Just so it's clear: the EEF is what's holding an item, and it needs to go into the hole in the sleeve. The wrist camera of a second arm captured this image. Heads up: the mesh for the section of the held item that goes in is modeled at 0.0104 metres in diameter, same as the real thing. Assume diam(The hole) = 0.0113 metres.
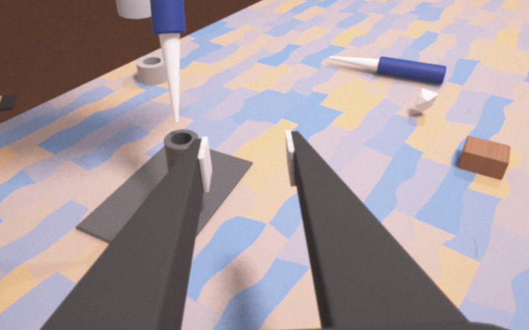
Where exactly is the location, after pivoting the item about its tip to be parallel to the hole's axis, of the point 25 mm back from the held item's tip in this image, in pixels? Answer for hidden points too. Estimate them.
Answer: [171, 78]
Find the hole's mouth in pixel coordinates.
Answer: [181, 138]
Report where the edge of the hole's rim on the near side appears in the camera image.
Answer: [181, 144]
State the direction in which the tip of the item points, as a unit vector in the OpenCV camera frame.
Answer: [0.06, 0.99, 0.15]
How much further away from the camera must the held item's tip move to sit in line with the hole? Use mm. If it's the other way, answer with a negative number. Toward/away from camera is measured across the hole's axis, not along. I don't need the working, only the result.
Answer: -3.6
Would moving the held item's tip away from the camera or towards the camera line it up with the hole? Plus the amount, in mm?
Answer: 3.6 mm towards
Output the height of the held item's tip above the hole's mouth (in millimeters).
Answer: 8.1
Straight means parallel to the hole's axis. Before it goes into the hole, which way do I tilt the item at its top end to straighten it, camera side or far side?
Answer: Camera side
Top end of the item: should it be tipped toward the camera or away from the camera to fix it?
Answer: toward
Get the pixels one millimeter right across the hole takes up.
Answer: 1.9
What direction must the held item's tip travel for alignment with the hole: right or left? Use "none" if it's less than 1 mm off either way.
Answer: right
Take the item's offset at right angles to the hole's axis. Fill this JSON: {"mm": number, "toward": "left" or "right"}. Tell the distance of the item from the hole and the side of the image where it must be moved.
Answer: {"mm": 1.5, "toward": "right"}
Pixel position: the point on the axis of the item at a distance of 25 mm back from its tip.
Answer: [172, 73]
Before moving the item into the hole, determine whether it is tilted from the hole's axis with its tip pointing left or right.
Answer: left
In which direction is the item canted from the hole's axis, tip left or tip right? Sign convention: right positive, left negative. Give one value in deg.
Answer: -2
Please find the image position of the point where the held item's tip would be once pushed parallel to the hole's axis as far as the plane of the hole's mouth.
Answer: [178, 134]
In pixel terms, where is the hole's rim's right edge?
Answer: [192, 137]
